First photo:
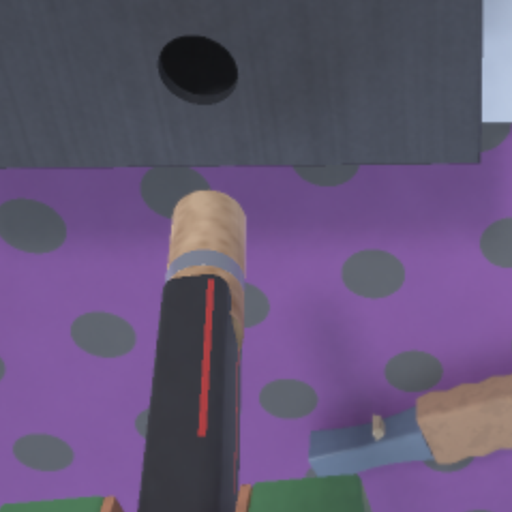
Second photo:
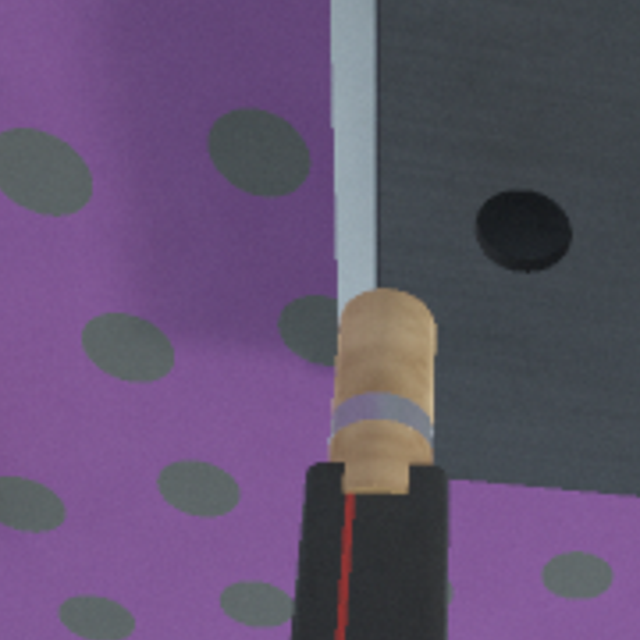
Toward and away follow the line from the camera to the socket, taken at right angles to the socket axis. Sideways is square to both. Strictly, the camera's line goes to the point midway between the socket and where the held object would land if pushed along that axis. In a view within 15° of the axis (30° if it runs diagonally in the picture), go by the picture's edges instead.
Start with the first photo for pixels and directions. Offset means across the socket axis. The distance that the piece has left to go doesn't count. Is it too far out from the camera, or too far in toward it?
Too far out from the camera, 9.8 mm.
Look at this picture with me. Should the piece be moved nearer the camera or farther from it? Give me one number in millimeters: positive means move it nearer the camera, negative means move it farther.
+9.8 mm
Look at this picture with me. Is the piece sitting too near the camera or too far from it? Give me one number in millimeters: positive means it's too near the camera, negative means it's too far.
-9.8 mm
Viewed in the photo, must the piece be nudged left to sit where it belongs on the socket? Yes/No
Yes
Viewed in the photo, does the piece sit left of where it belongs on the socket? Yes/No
No
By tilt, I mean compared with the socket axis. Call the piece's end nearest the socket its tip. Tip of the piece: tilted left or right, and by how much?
Left by 4°
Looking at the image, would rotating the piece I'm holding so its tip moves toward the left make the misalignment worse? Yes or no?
Yes
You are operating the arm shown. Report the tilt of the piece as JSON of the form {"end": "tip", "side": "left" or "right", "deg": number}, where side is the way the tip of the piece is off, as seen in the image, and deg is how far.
{"end": "tip", "side": "left", "deg": 4}
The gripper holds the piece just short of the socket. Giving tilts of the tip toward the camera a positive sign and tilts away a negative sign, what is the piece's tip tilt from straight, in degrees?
-5°
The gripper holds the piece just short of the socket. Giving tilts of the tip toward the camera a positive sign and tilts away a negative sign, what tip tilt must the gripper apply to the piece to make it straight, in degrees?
+5°
